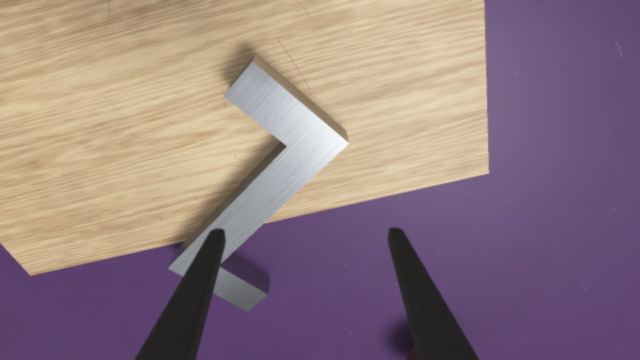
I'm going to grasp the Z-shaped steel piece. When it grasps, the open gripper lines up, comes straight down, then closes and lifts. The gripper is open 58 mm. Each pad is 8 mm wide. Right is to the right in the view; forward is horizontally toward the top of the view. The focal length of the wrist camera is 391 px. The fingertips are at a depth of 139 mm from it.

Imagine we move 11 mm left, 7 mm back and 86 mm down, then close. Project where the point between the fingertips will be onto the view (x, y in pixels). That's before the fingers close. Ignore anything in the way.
[286, 143]

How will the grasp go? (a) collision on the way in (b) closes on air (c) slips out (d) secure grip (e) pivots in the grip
b

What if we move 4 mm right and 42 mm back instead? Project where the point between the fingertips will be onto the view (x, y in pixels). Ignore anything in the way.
[319, 312]

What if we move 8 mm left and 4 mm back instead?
[286, 243]
